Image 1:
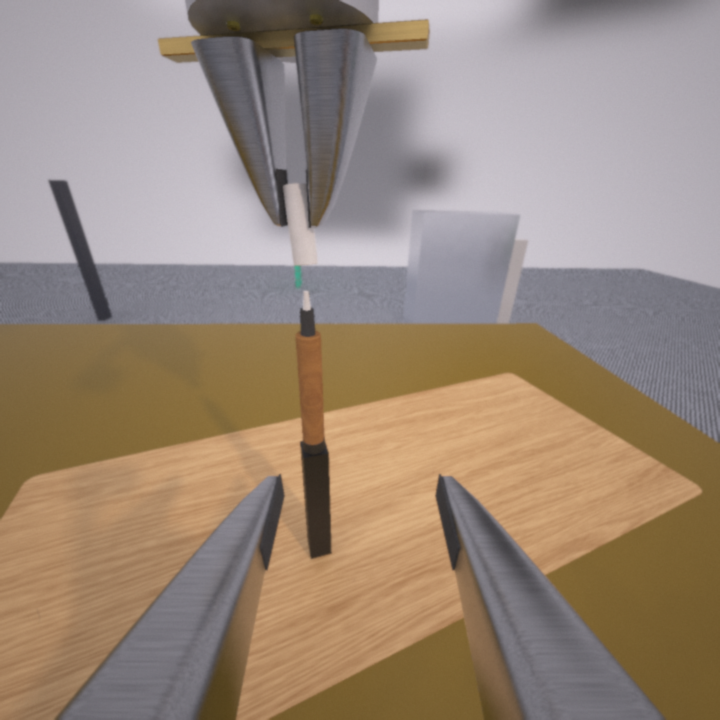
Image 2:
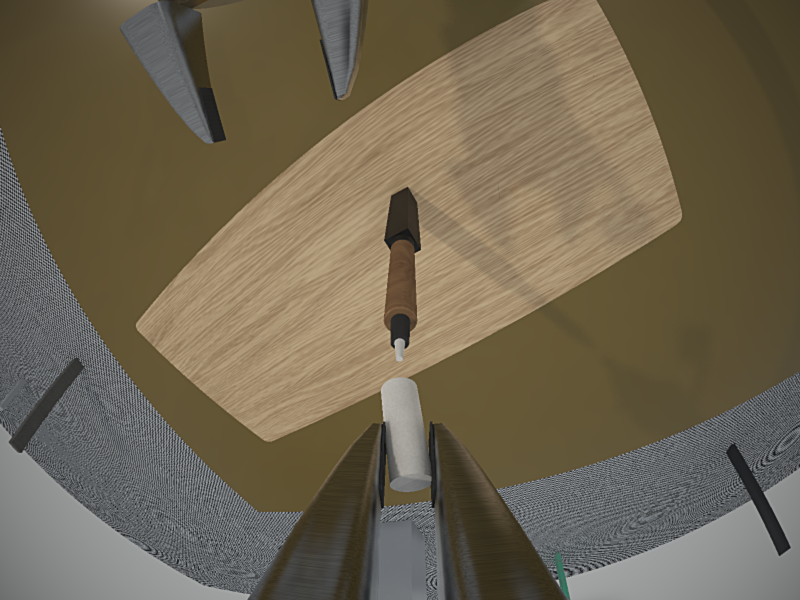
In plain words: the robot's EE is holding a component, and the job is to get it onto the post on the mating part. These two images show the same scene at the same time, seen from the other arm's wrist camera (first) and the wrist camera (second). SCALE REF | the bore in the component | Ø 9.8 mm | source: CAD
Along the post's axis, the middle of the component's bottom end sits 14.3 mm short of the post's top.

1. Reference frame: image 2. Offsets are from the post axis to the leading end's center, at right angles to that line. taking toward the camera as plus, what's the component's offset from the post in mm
-2.1 mm
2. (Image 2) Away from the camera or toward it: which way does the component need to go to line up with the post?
toward
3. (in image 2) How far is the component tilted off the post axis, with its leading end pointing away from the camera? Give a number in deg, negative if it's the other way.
-5
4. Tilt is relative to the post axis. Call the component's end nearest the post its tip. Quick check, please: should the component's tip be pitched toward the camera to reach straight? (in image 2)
No
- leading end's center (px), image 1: [305, 264]
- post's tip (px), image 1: [305, 291]
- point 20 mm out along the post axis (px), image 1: [303, 253]
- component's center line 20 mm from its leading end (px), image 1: [300, 224]
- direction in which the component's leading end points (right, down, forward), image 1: [0.07, 0.94, 0.34]
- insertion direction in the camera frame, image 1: [-0.02, 0.89, 0.45]
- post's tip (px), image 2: [399, 358]
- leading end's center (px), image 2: [399, 388]
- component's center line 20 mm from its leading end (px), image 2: [405, 434]
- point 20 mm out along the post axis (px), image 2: [398, 396]
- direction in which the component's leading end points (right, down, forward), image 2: [-0.11, -0.59, 0.80]
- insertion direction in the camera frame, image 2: [0.00, -0.52, 0.85]
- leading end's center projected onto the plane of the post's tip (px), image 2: [399, 362]
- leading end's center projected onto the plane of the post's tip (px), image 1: [307, 290]
